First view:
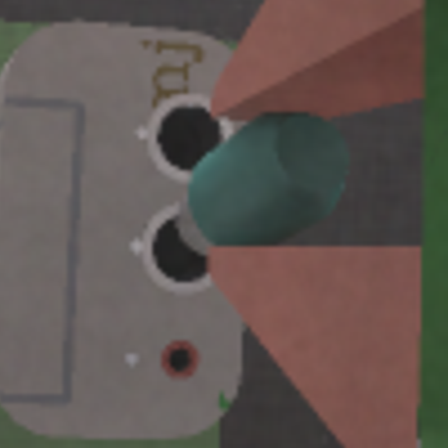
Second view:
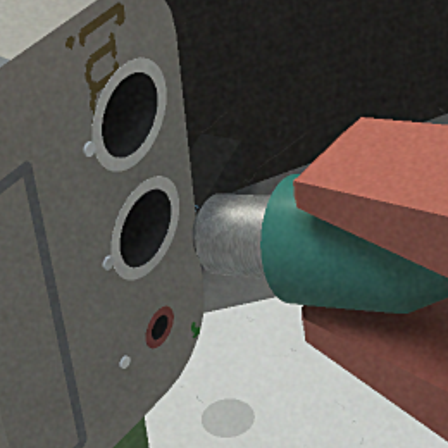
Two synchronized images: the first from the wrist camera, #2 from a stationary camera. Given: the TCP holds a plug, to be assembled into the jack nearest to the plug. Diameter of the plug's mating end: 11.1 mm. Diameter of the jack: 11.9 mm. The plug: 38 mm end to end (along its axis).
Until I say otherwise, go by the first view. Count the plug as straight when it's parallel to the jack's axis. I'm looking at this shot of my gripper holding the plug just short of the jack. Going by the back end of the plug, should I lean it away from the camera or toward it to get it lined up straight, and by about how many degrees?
Toward the camera, 8°
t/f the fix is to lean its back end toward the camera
true
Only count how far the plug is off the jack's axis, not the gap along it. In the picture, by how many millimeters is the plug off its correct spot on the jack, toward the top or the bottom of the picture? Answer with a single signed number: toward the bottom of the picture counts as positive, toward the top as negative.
-3.9 mm
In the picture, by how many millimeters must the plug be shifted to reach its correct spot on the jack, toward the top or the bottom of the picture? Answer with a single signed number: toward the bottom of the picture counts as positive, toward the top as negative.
+3.9 mm
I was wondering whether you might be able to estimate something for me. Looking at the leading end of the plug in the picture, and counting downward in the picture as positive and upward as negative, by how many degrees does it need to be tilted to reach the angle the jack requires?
-14°
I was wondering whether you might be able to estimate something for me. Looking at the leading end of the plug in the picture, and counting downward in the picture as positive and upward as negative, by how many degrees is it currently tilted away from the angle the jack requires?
+14°
